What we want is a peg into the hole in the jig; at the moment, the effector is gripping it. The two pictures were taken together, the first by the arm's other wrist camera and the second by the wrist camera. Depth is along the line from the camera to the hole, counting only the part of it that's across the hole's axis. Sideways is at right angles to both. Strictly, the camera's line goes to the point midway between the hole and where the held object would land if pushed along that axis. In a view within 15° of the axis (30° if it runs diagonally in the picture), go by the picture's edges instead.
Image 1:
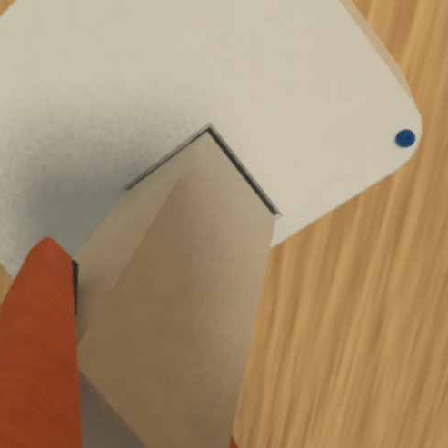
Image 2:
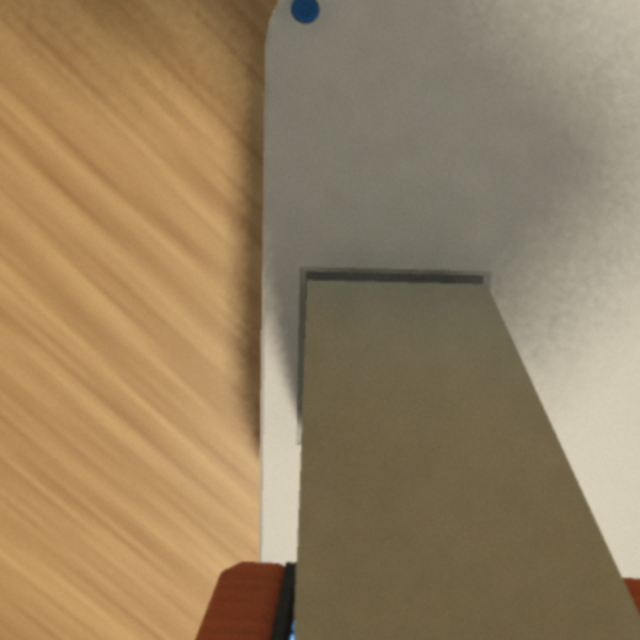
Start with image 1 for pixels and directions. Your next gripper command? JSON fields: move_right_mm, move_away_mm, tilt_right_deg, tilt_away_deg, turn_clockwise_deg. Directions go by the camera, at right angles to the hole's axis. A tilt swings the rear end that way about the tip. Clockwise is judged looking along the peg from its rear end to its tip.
{"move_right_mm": 0.0, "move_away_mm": 0.1, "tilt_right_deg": 0, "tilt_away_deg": 0, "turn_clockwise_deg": 0}
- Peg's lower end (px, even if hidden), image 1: (197, 205)
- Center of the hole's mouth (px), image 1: (199, 202)
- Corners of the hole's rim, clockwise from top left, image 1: (125, 190), (209, 127), (277, 215), (190, 271)
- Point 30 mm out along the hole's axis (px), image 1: (175, 249)
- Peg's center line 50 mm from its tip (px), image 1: (153, 297)
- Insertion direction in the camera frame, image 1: [0.30, -0.40, 0.87]
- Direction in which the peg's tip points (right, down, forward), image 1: [0.29, -0.41, 0.86]
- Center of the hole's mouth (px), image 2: (392, 359)
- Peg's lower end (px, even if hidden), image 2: (394, 365)
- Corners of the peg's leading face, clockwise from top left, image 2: (310, 282), (483, 286), (472, 443), (306, 442)
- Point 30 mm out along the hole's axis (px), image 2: (407, 439)
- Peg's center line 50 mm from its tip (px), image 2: (420, 523)
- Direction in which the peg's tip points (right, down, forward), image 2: [-0.14, -0.28, 0.95]
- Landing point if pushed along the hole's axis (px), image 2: (393, 359)
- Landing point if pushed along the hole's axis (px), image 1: (199, 202)
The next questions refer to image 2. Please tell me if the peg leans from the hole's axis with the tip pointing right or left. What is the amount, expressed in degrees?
0 deg
